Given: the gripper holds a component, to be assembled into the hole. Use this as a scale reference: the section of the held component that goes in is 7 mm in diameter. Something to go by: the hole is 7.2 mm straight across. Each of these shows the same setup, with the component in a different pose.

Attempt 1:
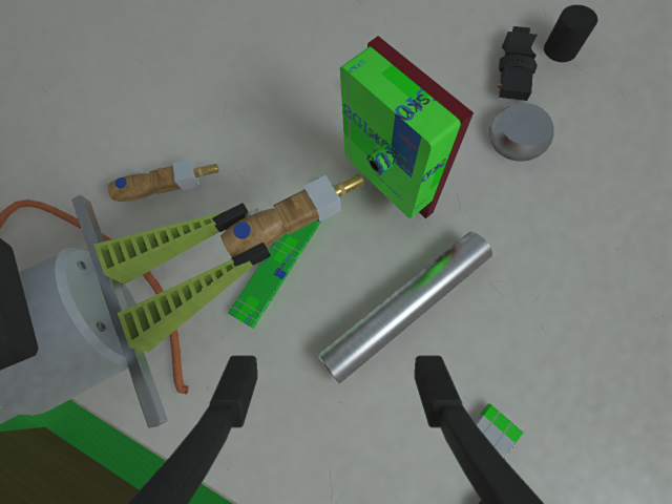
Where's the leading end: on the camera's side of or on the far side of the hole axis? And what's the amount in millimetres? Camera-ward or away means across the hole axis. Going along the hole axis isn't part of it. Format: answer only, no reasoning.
camera's side, 1.6 mm

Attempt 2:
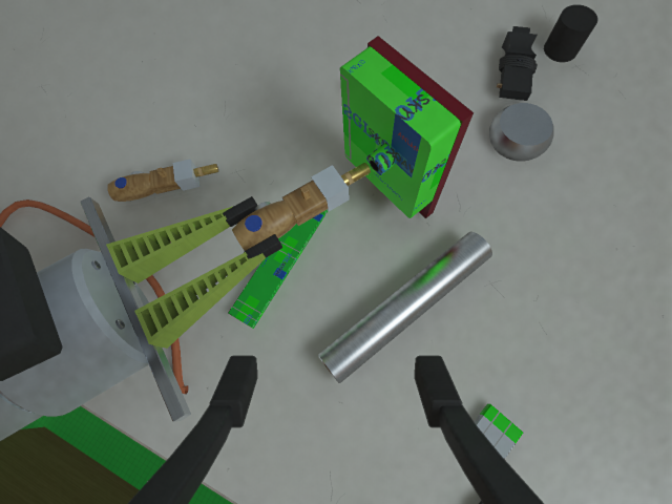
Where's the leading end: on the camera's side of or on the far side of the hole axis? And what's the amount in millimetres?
far side, 0.4 mm

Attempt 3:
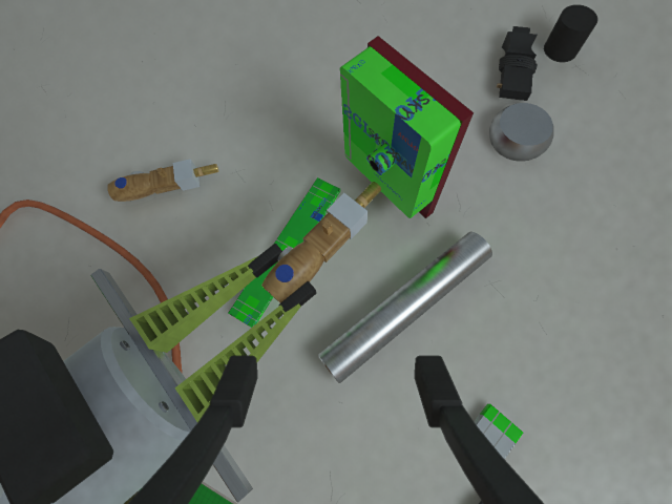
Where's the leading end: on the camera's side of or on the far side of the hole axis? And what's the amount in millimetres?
camera's side, 5.2 mm

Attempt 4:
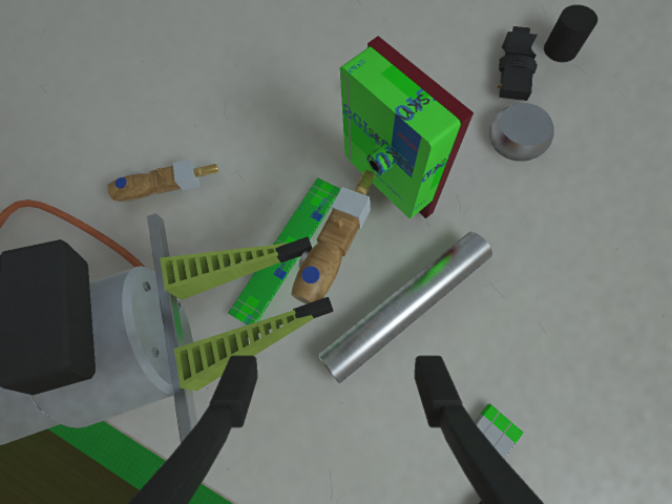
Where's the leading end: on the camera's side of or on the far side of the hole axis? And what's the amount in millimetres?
far side, 3.7 mm

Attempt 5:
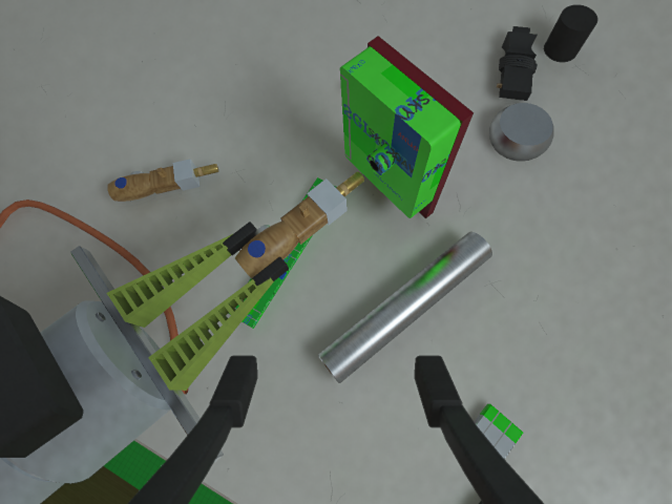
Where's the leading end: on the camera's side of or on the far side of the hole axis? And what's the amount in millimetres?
0.0 mm

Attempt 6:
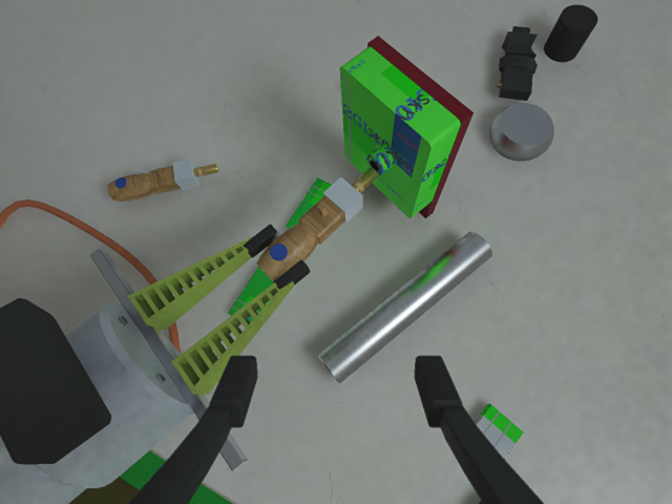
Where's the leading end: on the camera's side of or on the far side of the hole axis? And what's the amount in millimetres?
camera's side, 1.3 mm

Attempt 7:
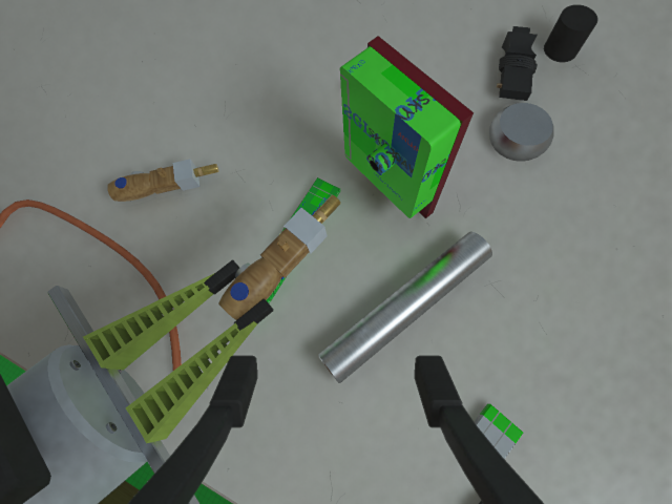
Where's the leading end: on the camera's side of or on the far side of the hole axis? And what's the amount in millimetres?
camera's side, 2.6 mm
